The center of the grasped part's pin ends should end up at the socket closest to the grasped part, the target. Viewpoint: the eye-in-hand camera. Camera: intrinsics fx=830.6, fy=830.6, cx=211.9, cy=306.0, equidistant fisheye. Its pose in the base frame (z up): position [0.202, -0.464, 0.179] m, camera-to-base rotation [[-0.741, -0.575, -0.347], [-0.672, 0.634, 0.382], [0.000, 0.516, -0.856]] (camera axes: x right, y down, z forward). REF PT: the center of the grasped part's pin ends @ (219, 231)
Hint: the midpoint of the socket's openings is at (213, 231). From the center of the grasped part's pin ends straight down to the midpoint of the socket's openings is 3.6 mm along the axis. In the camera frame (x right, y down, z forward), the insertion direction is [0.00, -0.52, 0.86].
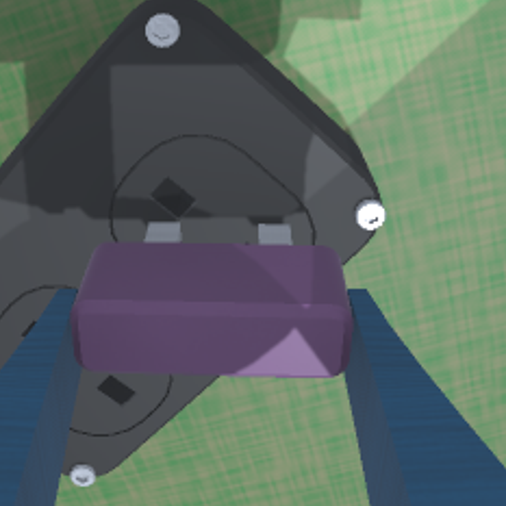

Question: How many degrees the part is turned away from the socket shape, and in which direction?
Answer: 42.2° counterclockwise

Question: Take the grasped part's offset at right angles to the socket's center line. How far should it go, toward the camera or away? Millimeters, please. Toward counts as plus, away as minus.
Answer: -1.7 mm

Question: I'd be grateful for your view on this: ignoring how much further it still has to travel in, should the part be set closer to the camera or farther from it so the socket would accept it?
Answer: farther

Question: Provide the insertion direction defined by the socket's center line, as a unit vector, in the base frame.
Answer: [0.00, 0.00, -1.00]

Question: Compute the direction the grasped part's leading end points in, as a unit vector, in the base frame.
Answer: [-0.04, -0.02, -1.00]

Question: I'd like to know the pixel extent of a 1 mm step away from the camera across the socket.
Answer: 4.3

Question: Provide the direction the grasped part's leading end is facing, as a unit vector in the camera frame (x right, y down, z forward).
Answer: [0.04, -0.50, 0.86]

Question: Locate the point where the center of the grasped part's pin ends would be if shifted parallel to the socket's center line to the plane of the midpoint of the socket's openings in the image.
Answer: (219, 223)

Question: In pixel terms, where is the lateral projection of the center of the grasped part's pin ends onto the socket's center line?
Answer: (213, 238)

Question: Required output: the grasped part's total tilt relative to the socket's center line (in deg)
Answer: 2.6
